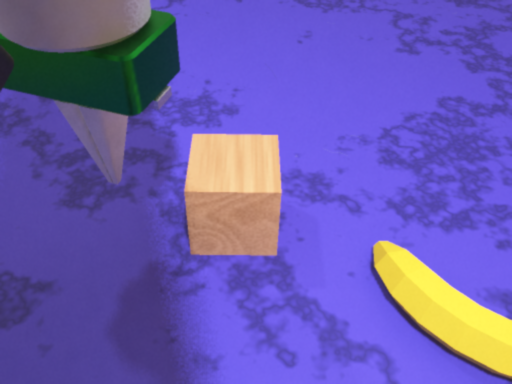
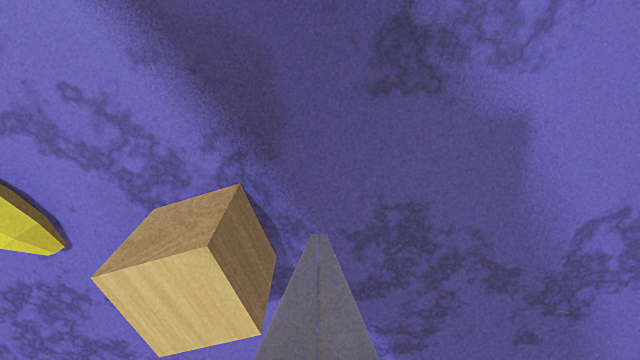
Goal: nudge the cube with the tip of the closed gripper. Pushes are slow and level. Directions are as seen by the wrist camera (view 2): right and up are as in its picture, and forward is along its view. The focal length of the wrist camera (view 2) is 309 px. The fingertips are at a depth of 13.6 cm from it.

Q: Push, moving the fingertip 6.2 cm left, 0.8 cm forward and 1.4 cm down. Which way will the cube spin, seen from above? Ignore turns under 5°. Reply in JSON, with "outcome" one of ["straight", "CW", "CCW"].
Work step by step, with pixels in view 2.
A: The push goes from [318, 237] to [185, 265].
In view 2, it goes mostly left.
The center of mass is at [201, 265]. Projected to the push's height, it's at [184, 298].
The push's line passes above the center of mass.
Pushing left, above the center of mass, turns it counterclockwise.
Answer: {"outcome": "CCW"}
